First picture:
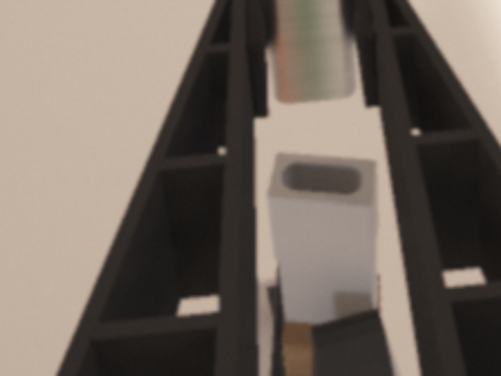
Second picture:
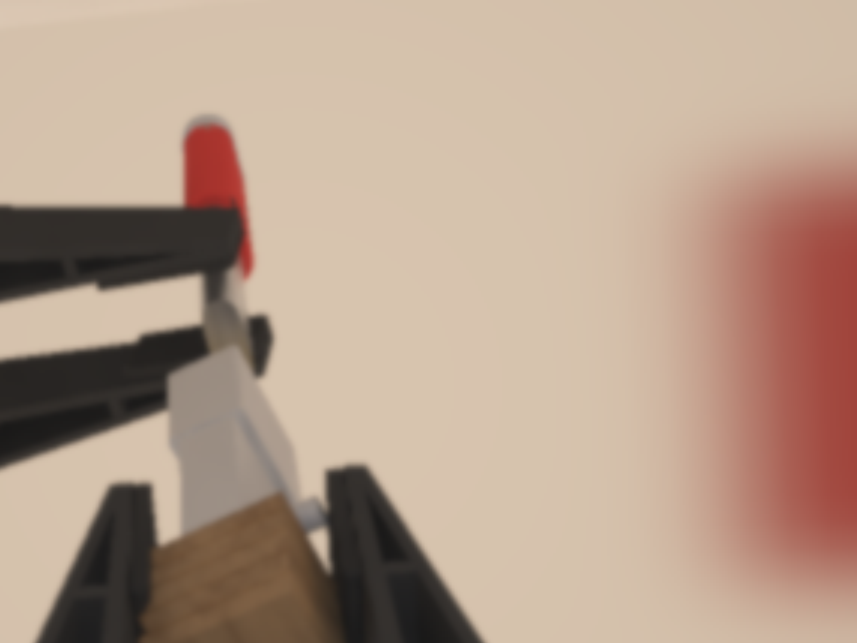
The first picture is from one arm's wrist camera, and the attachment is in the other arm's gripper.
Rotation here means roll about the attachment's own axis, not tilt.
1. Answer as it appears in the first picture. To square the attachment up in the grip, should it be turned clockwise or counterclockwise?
counterclockwise
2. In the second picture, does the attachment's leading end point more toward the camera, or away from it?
away
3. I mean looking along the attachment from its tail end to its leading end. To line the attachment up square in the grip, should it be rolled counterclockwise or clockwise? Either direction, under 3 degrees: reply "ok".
clockwise
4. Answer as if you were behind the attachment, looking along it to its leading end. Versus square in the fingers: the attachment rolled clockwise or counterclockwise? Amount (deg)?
counterclockwise, 23 degrees
